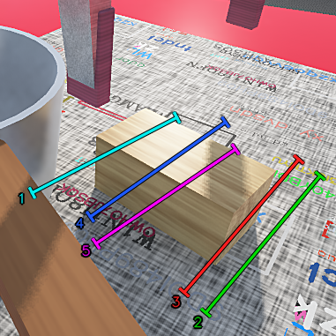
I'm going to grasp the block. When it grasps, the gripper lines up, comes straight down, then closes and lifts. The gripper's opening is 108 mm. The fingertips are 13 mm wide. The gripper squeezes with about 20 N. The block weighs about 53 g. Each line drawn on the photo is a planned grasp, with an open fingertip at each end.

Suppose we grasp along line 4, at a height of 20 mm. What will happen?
It's held firmly, and lifts cleanly.
